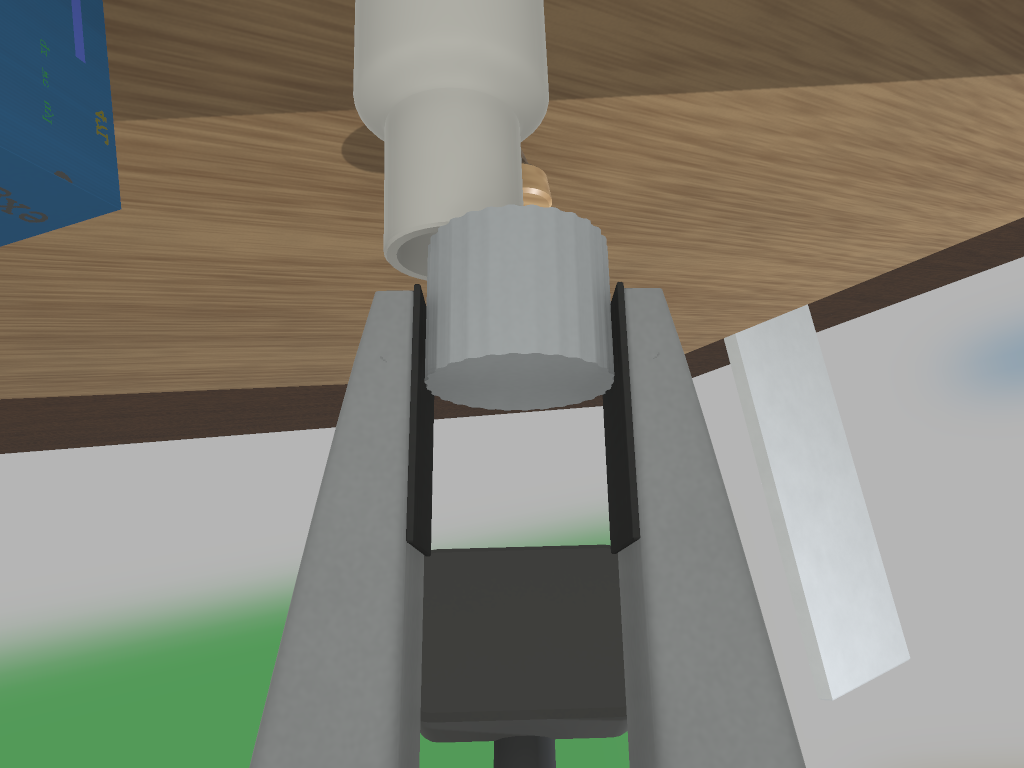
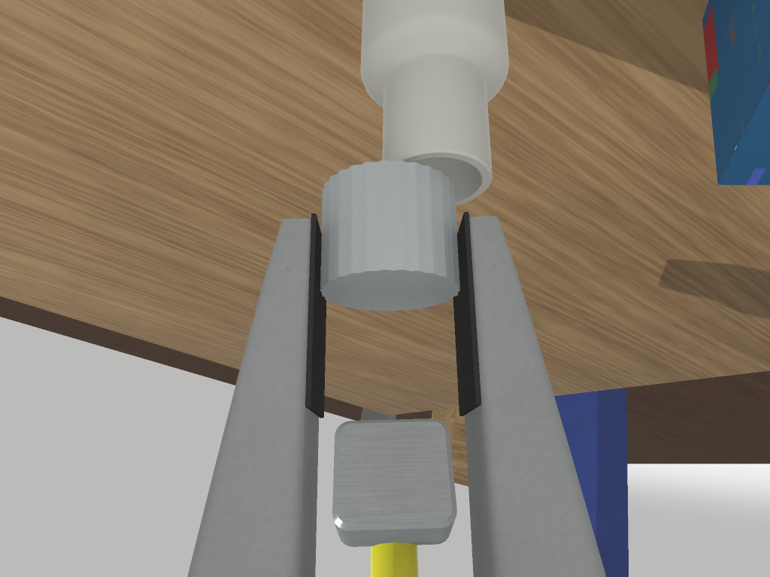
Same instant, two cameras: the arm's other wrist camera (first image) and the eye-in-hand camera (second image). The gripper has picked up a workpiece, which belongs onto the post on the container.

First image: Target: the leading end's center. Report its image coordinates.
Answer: [517, 251]

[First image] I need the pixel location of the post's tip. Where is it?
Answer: [455, 256]

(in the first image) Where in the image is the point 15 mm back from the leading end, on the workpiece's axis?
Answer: [519, 367]

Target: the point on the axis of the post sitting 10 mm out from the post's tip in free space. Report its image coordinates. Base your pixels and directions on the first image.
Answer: [456, 332]

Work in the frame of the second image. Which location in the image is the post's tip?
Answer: [436, 182]

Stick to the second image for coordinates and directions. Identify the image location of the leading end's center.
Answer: [388, 194]

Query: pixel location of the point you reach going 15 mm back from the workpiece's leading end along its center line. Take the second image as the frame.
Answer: [389, 280]

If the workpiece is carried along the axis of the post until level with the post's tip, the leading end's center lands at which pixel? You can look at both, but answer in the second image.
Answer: [388, 190]

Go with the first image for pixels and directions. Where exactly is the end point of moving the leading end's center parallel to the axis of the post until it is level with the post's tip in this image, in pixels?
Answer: [517, 245]

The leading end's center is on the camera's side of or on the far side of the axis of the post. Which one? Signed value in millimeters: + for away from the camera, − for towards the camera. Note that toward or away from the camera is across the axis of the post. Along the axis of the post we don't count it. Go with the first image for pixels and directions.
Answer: -2.7

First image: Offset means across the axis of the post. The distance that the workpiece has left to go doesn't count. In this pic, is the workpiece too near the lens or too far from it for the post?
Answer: Too near

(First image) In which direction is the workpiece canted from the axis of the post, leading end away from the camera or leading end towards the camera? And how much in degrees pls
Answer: Away, 3°

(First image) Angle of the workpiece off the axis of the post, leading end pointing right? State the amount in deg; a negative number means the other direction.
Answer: +1

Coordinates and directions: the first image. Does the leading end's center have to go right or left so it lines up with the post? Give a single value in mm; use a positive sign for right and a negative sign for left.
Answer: -7.8

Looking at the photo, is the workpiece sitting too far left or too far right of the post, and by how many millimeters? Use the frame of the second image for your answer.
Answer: Too far left, 7.9 mm

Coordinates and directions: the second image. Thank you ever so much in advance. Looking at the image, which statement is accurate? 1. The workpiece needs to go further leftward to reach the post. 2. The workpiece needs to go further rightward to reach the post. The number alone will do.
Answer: 2
